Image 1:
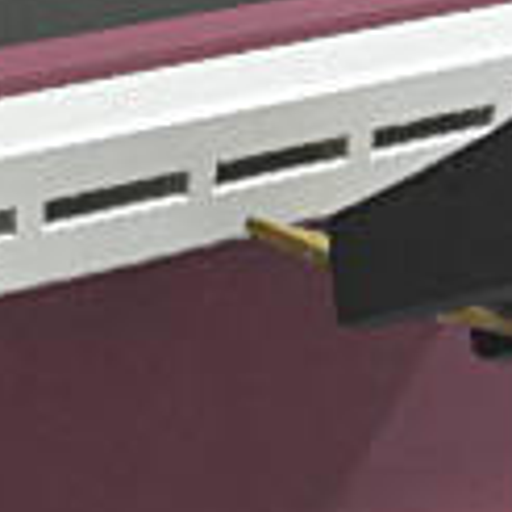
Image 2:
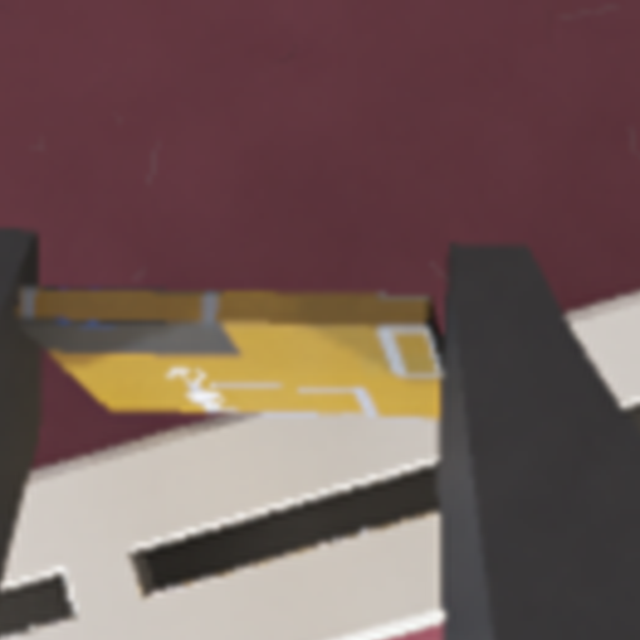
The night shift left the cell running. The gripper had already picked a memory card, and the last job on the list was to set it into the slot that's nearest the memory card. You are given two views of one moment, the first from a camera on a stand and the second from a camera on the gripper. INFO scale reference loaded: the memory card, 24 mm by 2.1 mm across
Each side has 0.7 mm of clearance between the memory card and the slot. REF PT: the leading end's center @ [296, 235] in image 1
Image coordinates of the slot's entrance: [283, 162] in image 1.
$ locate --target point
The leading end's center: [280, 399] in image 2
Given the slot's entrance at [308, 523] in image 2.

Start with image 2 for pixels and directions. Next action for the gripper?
Swing the memory card's tail end 5° right and 7° down in the image, pivoting on its leading end. Turn it 19° counterclockwise, as seen from its tail end. Move the memory card 1.8 mm right and 8.7 mm down in the image. Then guide it straight in.
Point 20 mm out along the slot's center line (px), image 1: [398, 194]
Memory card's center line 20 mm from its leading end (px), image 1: [414, 288]
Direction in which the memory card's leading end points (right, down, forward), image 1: [-0.77, -0.25, 0.59]
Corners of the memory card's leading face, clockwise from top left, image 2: [111, 379], [455, 389], [454, 419], [109, 409]
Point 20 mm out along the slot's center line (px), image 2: [304, 523]
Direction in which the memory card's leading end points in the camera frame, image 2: [0.17, 0.16, 0.97]
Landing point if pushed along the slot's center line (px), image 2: [282, 401]
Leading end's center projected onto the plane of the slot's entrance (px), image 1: [276, 229]

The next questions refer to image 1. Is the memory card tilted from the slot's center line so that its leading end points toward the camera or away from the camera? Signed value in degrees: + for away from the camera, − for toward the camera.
-5

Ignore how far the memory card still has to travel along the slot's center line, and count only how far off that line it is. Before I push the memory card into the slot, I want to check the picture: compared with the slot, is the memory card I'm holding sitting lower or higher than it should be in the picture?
lower

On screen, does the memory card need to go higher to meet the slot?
Yes
